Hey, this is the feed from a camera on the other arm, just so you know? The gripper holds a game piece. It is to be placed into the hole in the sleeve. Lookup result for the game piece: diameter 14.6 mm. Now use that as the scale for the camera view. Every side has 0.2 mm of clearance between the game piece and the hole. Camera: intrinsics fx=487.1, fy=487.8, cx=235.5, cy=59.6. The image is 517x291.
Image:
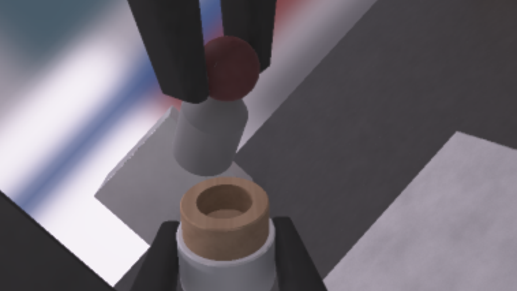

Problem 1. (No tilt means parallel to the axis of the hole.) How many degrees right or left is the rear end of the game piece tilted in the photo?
13° right.
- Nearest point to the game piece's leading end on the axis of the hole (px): (221,134)
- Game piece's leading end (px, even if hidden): (203,151)
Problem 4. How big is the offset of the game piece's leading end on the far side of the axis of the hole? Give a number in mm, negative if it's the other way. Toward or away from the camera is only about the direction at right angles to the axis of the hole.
-8.0
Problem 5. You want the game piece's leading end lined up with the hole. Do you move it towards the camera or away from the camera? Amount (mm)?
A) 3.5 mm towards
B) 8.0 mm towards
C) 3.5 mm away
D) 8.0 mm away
D
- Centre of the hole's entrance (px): (224,200)
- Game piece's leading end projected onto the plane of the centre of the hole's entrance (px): (207,221)
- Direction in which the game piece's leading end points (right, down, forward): [-0.23, 0.75, 0.62]
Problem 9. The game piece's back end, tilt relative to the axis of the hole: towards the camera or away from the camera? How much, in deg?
21° towards
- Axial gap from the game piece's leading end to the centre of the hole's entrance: 19.5 mm
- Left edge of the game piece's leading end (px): (174,149)
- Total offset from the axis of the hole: 9.3 mm
